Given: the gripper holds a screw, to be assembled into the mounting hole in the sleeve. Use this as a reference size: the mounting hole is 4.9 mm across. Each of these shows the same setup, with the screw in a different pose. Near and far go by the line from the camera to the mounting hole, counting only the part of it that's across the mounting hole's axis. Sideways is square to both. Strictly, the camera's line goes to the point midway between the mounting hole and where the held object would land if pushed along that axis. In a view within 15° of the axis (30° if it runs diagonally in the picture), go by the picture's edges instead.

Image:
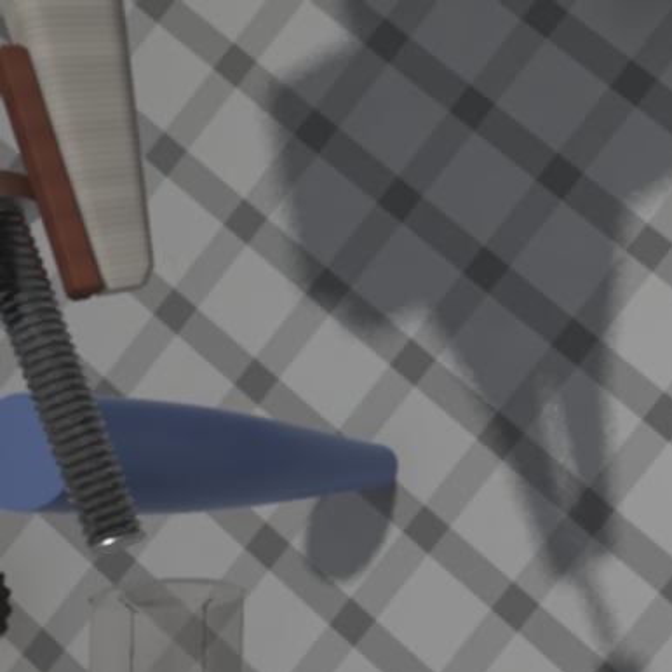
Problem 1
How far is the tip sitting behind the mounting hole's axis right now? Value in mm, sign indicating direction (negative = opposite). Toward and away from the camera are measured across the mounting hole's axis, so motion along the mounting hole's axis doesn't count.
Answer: -0.3
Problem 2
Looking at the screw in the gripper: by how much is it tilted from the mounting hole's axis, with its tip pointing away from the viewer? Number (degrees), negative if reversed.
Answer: -23
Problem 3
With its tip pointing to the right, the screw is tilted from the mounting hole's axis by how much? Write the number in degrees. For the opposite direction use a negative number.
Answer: +18
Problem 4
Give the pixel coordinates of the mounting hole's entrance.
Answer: (169, 594)
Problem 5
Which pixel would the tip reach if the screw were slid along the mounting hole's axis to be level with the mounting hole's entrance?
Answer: (117, 598)

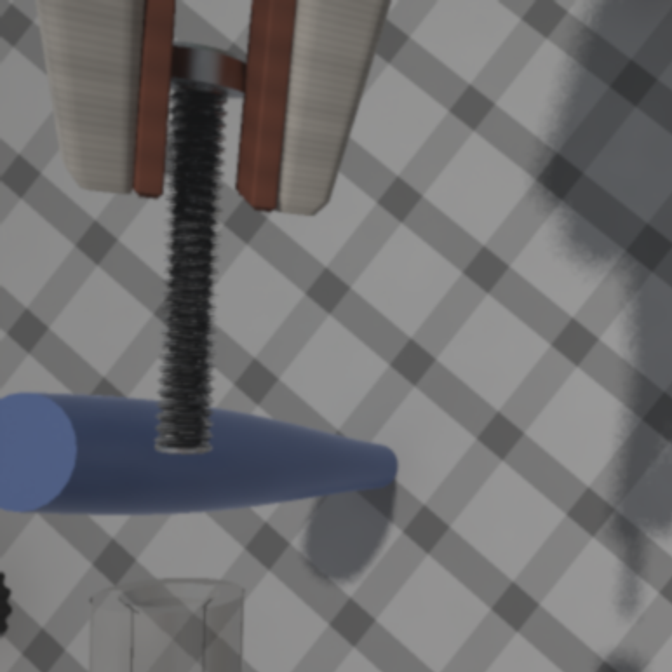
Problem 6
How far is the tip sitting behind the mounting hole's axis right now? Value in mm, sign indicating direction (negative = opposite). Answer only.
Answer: +1.0
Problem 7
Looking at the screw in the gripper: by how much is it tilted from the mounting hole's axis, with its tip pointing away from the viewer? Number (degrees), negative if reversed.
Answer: +1
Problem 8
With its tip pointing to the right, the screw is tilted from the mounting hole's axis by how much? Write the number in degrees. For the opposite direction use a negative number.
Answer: -1
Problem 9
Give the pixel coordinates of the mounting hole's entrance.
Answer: (169, 594)
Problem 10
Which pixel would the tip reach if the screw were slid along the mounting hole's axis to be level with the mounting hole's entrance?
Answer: (180, 590)

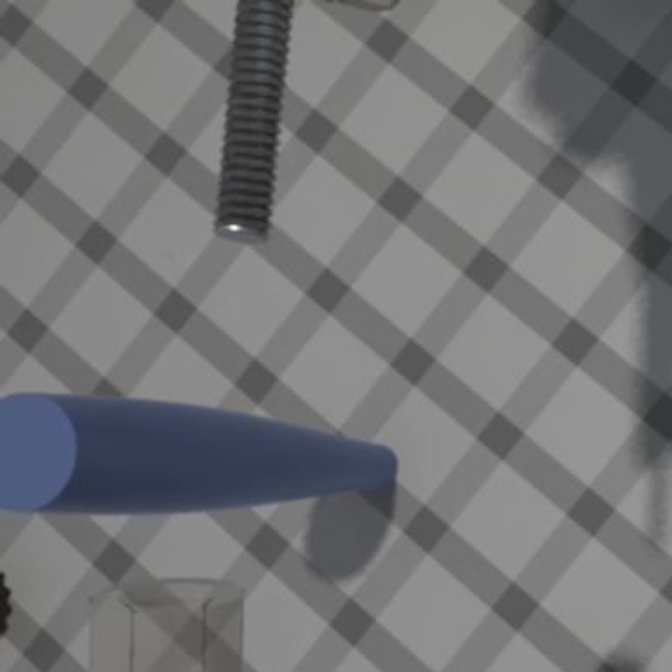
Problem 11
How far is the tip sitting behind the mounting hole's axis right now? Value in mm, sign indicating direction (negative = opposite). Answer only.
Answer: -2.9
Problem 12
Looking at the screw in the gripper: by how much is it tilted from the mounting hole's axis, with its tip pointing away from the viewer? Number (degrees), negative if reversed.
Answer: -9
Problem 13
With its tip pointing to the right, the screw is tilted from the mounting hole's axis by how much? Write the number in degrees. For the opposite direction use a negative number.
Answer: -4
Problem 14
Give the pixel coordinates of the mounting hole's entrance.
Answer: (169, 594)
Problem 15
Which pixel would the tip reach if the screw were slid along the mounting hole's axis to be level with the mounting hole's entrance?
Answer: (232, 601)

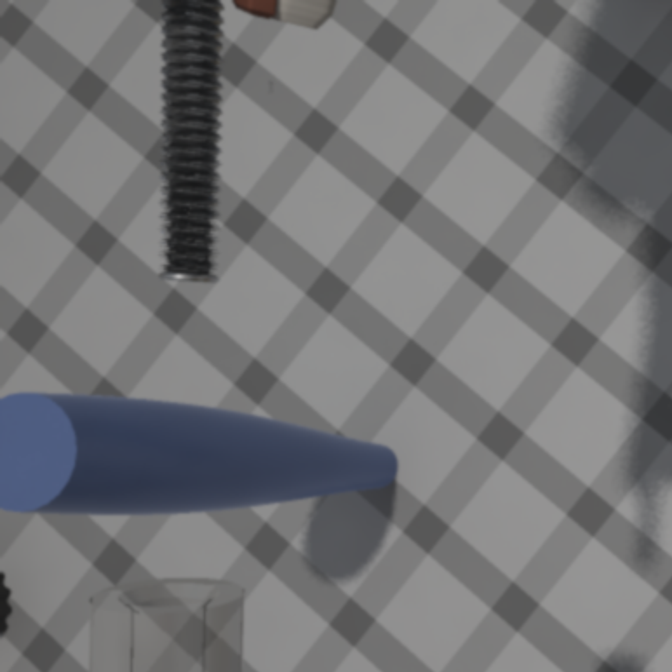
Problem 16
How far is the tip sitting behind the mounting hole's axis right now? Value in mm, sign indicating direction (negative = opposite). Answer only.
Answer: -4.0
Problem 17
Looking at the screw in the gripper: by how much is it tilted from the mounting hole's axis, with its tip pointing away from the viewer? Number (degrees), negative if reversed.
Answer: 0
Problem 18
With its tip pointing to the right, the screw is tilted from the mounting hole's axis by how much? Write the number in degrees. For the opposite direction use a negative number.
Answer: 0
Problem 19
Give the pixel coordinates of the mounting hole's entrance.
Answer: (169, 594)
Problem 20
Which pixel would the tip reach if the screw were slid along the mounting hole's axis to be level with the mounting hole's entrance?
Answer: (181, 608)
